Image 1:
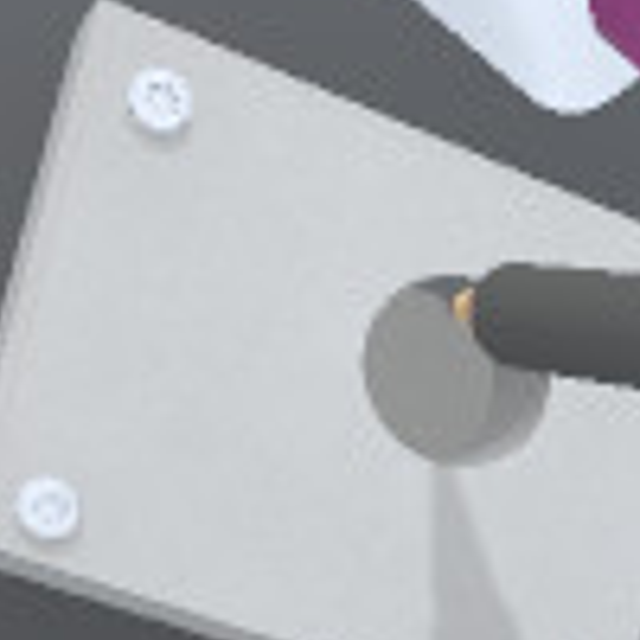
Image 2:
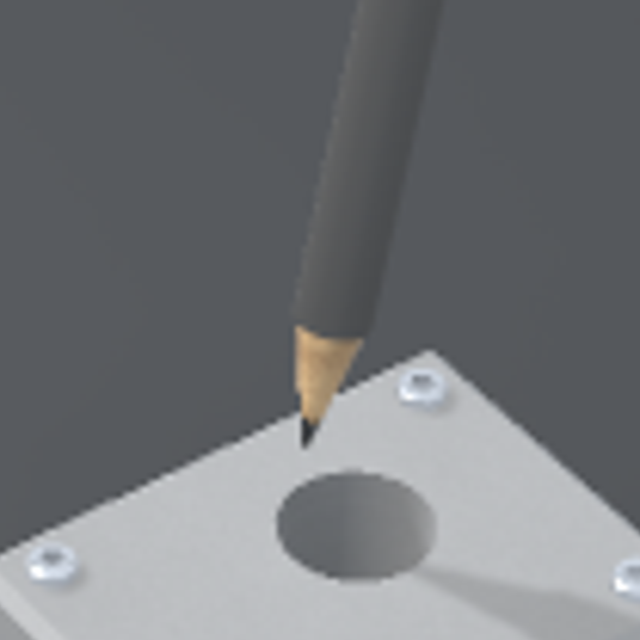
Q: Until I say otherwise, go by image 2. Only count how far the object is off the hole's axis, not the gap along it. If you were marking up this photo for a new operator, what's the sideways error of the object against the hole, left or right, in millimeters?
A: Left, 5 mm
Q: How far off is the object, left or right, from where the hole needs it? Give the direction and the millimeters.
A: 5 mm left
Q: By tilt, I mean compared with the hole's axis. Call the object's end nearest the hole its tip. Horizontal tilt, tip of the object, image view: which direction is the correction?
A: Right
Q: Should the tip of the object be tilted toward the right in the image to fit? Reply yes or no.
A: yes
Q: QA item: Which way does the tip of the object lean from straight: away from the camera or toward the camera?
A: The tip leans 5.1° toward the camera.
